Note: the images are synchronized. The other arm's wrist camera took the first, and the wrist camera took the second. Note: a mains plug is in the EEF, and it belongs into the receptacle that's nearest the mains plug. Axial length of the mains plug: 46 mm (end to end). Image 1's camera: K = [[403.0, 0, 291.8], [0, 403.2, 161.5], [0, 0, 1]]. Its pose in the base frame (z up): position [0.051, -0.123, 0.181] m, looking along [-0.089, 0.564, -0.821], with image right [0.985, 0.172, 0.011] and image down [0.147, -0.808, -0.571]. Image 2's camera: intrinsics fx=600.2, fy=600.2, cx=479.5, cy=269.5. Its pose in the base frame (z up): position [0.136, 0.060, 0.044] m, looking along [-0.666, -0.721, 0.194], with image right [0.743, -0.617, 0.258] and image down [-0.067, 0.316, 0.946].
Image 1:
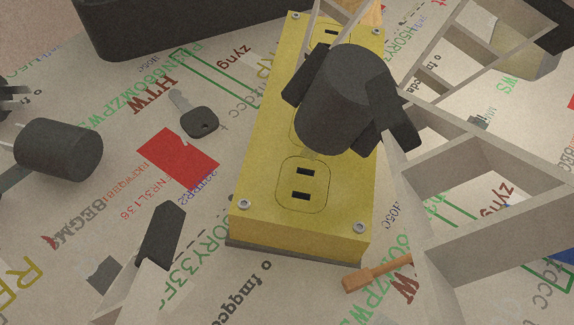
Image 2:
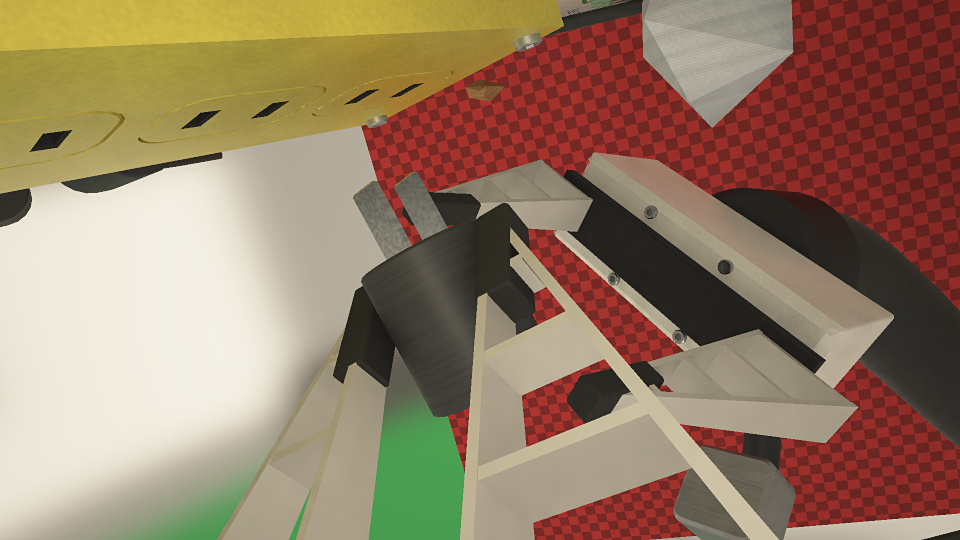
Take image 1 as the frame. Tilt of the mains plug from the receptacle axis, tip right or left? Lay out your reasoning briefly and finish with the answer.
Tip at x=311, y=146
30 mm back along its center line: x=340, y=102
If it were straight, that would be at x=322, y=96
The difference has a component of 18.7 px right
At about 2.78 px/mm, that's 18.7 / 2.78 = 6.7 mm
Its rear end leans asin(6.7 / 30) = 13° that way, so its tip points left
=> left
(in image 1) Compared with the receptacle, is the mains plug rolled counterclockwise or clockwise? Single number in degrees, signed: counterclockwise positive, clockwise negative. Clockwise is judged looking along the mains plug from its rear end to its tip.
-8
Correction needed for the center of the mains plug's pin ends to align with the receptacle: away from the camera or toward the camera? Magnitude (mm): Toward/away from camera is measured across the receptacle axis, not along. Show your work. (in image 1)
Image 1: tip at x=311, y=146, receptacle at x=303, y=183
Image 2: tip at x=385, y=182, receptacle at x=384, y=93
Let g be the gap along the axis, d the offset away from image 1's camera, and s the offset to the right in image 1
s ≈ -0.4 mm
In image 1 it looks 16.0 mm out along the axis: 0.53 g + 0.85 d = 16.0
In image 2 it looks 16.3 mm out along the axis: 0.98 g - 0.13 d - 0.13 s = 16.3
Solving: g = 17.6 mm, d = 7.8 mm
=> toward, 7.8 mm
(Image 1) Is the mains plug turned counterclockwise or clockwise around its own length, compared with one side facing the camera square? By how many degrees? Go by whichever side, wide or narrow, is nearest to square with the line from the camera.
counterclockwise, 10 deg
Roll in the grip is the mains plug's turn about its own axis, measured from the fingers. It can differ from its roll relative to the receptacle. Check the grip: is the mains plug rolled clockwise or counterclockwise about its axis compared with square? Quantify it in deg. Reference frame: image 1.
counterclockwise, 14 deg
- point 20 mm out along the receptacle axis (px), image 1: x=309, y=158
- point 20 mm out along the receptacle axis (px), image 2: x=417, y=185
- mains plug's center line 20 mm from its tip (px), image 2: x=432, y=269
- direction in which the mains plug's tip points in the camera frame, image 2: [-0.48, -0.88, 0.01]
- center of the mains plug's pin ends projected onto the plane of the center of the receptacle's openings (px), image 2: x=354, y=97
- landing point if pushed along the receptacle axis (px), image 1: x=305, y=168
